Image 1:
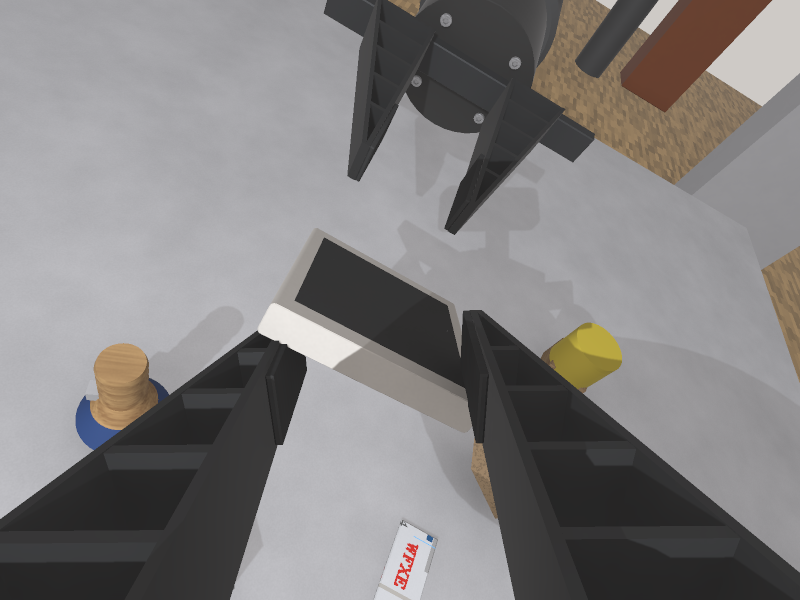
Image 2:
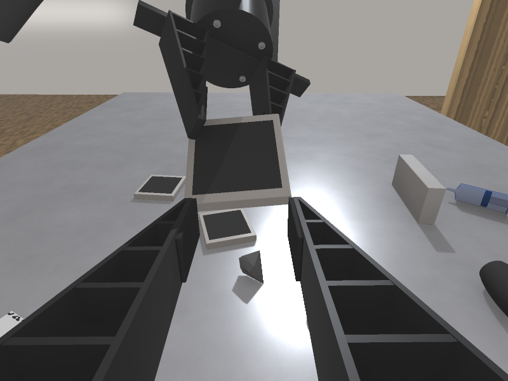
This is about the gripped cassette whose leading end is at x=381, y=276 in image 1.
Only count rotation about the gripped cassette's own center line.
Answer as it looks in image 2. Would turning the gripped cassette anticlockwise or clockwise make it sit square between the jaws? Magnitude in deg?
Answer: 31° clockwise

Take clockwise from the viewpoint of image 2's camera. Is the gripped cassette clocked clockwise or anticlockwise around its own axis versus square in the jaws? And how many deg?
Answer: 31° anticlockwise

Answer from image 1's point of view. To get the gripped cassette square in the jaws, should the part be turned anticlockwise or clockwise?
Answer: anticlockwise
